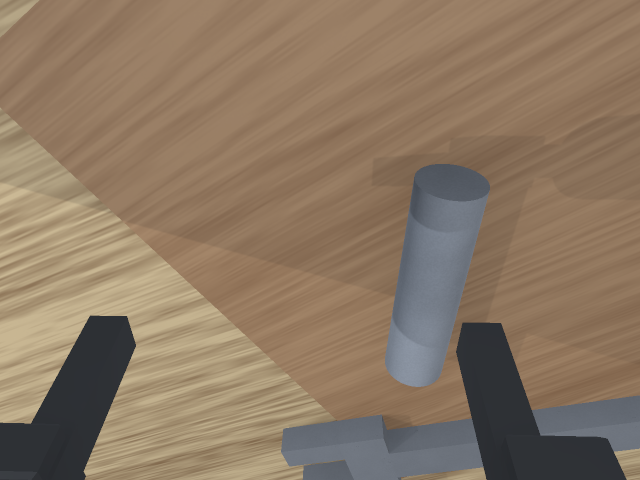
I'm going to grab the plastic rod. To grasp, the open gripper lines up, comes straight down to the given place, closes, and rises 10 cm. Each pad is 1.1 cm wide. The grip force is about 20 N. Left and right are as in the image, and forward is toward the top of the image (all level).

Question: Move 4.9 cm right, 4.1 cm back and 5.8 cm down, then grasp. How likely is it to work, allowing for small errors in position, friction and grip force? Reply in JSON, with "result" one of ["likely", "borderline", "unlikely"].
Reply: {"result": "borderline"}

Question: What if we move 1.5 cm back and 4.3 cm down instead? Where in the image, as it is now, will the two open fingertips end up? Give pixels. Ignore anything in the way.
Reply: (181, 269) and (428, 273)

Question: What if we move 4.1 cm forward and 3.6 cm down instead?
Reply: (143, 129) and (457, 132)

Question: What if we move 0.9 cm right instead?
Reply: (166, 330) and (493, 336)

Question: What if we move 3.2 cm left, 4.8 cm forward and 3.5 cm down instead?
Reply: (19, 102) and (341, 105)

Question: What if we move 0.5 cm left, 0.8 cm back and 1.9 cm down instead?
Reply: (141, 303) and (425, 308)

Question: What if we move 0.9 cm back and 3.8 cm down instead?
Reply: (174, 264) and (433, 268)

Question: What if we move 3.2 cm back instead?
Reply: (155, 404) and (441, 411)
